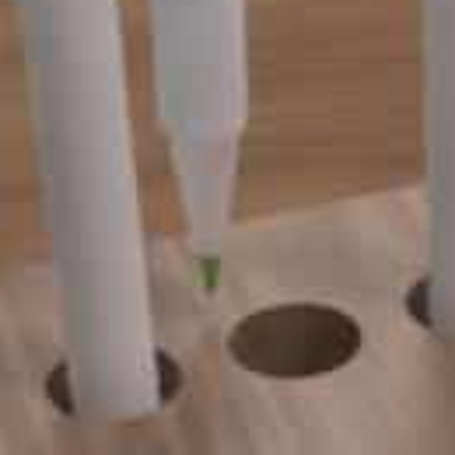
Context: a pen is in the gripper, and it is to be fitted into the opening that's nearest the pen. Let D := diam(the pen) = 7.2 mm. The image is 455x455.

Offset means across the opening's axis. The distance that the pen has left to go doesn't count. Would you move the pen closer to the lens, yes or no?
Yes

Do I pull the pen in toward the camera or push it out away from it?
Pull it in toward the camera, 4.6 mm.

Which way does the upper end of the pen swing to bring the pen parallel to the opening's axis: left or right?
left

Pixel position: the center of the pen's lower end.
x=211, y=291

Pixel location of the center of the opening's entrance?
x=295, y=340

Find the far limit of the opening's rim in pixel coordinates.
x=291, y=303

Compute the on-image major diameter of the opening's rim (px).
134 px

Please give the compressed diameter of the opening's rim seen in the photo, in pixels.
75 px

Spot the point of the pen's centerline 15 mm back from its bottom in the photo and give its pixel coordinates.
x=203, y=135

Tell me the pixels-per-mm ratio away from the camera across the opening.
6.7

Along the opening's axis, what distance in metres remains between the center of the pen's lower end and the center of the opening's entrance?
0.0024 m

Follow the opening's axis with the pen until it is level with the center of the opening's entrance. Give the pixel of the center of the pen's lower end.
x=213, y=315
